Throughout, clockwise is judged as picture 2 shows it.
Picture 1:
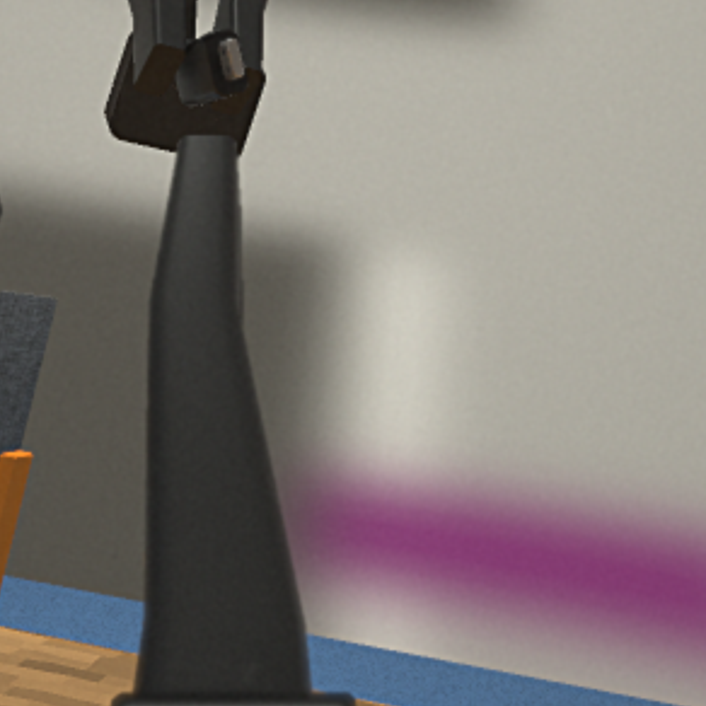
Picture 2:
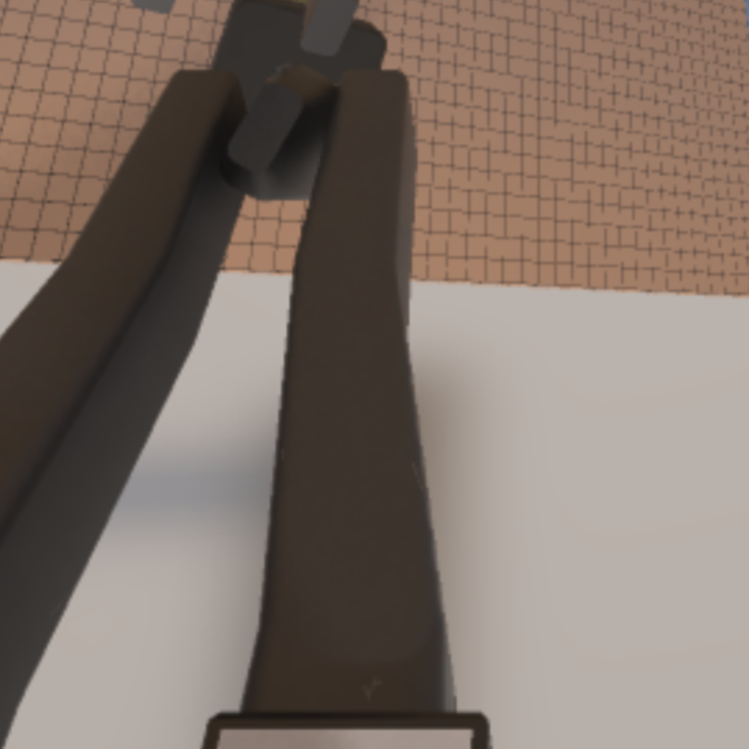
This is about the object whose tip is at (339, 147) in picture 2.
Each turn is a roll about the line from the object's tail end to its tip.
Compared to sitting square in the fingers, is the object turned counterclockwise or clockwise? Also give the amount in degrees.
clockwise, 27 deg
